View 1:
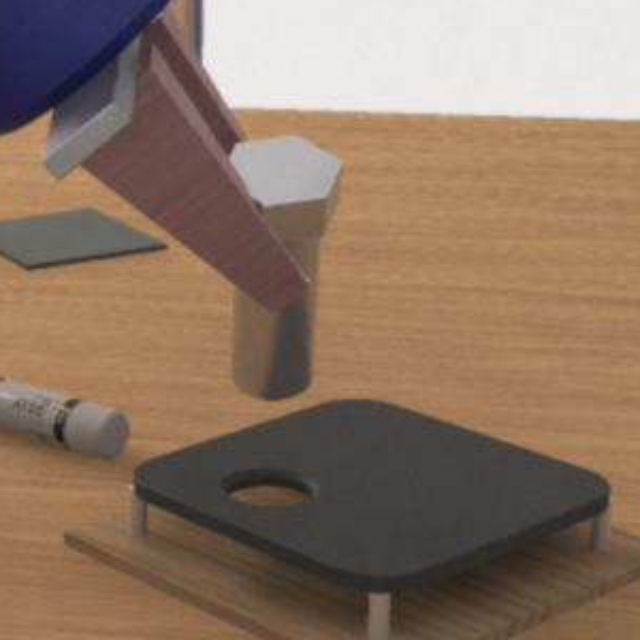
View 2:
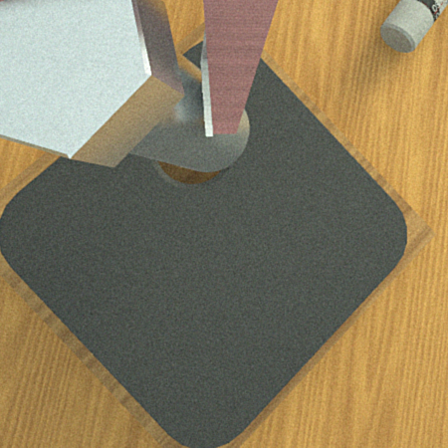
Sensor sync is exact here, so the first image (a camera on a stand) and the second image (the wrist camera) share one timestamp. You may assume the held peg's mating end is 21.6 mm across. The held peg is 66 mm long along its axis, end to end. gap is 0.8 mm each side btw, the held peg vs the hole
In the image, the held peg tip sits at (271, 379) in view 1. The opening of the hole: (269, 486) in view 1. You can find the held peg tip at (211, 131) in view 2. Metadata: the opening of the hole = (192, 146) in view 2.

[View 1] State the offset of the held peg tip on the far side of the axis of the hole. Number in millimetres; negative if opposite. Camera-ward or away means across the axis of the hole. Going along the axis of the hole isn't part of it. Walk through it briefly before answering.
Leading end at (271, 379), hole at (269, 486)
Gap along the axis ≈ 28.4 mm
Pushed straight in, it lands at (269, 479)
Its miss has a component of 6.9 px further from the camera
Scale that way ≈ 1.41 px/mm
Offset = 6.9 / 1.41 = 4.9 mm
Answer: 4.9
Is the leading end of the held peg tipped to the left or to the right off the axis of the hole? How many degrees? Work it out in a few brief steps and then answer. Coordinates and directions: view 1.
Leading end at (271, 379)
50 mm back along its center line: (277, 223)
If it were straight, that would be at (276, 191)
The difference has a component of 2.4 px to the right
At about 4.05 px/mm, that's 2.4 / 4.05 = 0.6 mm
Its top leans asin(0.6 / 50) = 1° that way, so its leading end points to the left
Answer: 1° left
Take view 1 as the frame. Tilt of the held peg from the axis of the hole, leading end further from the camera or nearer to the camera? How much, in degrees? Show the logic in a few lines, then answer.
If it were straight, the held peg would be seen about 71° from end-on
It's seen about 50° from end-on
Its top leans 71 - 50 = 21° nearer to the camera, so its leading end points further from the camera
Answer: 21° further
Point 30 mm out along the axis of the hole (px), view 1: (271, 379)
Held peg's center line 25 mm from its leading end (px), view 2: (172, 111)
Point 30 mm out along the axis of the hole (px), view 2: (192, 130)
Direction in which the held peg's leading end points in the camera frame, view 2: [0.21, 0.14, 0.97]
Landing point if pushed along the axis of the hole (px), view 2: (208, 147)
